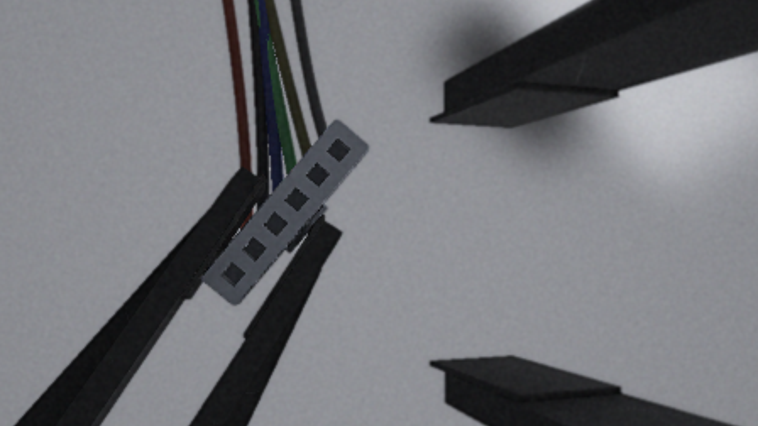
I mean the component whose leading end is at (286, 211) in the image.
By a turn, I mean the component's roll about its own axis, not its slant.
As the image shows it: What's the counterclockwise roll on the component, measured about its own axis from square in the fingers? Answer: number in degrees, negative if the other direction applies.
-6.9
